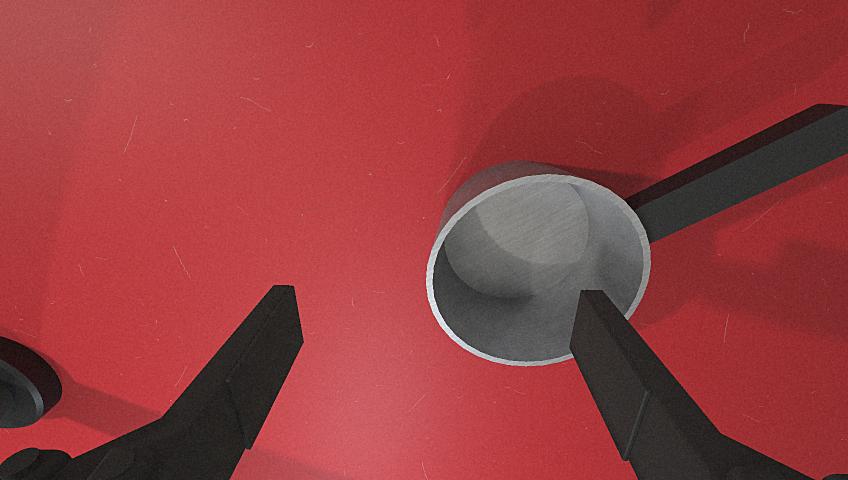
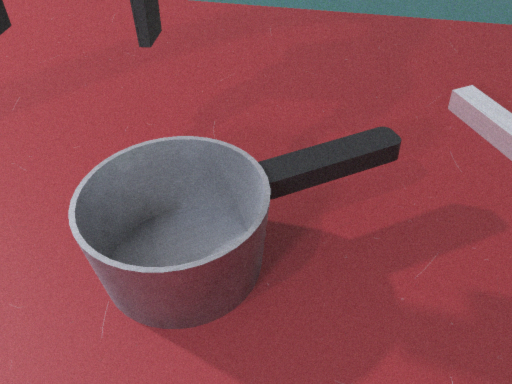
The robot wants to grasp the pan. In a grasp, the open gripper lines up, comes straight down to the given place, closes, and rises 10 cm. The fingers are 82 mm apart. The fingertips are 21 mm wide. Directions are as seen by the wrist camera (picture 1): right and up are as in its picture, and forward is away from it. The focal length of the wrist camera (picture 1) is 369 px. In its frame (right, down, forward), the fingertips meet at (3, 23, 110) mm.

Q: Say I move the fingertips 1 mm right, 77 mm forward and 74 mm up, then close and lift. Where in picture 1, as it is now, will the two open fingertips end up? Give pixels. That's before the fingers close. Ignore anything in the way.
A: (351, 139) and (513, 139)

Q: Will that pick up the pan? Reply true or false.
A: false

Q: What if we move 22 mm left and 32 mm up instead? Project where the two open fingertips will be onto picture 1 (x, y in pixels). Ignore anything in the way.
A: (225, 208) and (498, 210)

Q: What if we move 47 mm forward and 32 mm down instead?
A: (336, 366) and (528, 370)
